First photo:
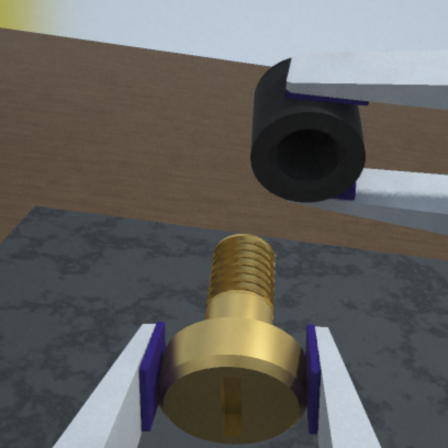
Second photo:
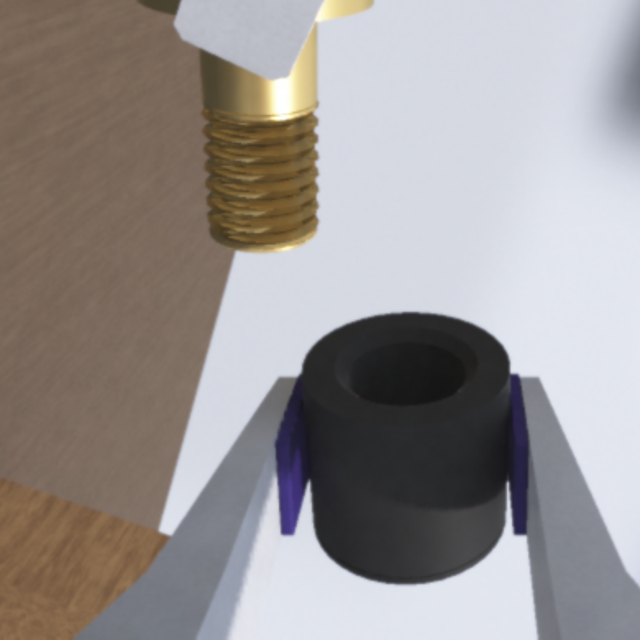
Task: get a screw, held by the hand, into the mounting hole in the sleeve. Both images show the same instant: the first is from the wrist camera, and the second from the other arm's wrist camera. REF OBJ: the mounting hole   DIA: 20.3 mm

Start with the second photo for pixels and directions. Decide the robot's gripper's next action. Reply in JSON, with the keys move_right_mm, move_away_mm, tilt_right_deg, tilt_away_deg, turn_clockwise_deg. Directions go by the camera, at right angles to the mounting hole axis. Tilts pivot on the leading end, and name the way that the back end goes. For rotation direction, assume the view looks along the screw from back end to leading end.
{"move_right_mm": 23.3, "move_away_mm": -22.7, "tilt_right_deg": -3, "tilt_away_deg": 0, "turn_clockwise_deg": 0}
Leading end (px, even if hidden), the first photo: x=244, y=255
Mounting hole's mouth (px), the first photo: x=308, y=160
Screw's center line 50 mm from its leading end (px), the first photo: x=233, y=390
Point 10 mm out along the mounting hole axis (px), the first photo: x=308, y=181
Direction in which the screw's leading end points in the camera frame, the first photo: [0.01, -0.64, 0.77]
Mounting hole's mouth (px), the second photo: x=406, y=363
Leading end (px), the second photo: x=264, y=231
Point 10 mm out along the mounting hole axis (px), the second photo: x=405, y=312
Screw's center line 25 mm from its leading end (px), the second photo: x=260, y=98
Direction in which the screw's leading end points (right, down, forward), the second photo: [-0.06, 0.91, 0.40]
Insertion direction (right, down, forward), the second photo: [0.00, 0.91, 0.42]
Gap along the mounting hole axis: 15.8 mm
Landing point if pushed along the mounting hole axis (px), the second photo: x=271, y=308
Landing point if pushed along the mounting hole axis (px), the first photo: x=246, y=220
